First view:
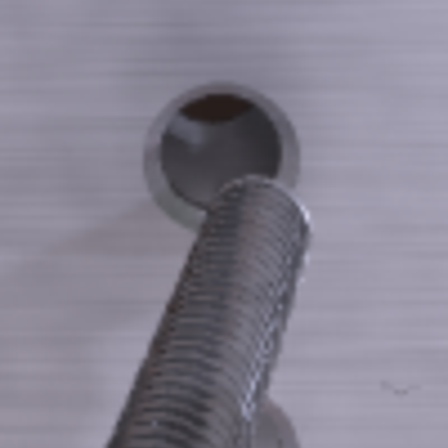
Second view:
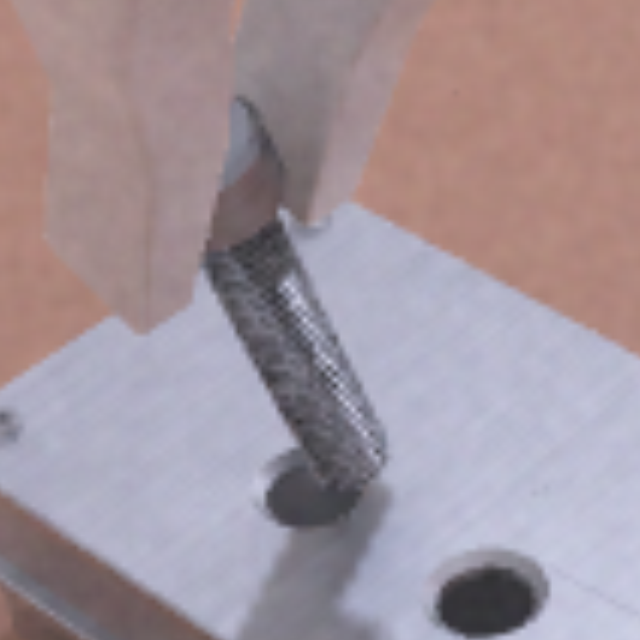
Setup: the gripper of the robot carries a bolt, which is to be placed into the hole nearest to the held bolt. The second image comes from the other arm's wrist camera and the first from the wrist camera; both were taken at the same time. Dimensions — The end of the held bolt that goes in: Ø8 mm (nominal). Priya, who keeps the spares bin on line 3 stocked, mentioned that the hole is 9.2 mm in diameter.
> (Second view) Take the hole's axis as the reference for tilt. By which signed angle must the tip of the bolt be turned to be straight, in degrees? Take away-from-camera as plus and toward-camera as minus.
-9.8°
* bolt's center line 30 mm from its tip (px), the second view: (250, 262)
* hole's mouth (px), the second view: (312, 485)
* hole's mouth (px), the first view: (221, 160)

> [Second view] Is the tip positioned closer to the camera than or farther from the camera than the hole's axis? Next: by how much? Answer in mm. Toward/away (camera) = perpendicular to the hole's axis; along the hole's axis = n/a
closer, 1.0 mm

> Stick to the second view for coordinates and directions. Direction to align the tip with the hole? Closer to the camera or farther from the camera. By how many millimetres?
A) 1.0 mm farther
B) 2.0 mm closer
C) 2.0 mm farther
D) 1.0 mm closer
A
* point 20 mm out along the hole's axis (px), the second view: (283, 326)
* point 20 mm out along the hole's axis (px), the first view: (238, 302)
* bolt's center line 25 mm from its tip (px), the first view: (185, 430)
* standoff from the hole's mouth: 3.6 mm
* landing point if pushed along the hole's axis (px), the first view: (256, 201)
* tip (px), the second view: (350, 458)
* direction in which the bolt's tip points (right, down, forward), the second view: [0.21, 0.58, 0.78]
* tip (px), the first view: (260, 225)
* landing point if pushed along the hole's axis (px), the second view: (355, 485)

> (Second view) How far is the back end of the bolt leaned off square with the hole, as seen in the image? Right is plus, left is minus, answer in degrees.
-11.0°

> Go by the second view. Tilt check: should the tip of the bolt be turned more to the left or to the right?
left
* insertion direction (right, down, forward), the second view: [0.06, 0.75, 0.66]

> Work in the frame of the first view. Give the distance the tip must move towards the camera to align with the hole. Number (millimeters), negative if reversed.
3.5

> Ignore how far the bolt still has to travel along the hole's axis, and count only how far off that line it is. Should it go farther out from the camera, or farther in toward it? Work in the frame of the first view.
Farther in toward the camera, 3.5 mm.
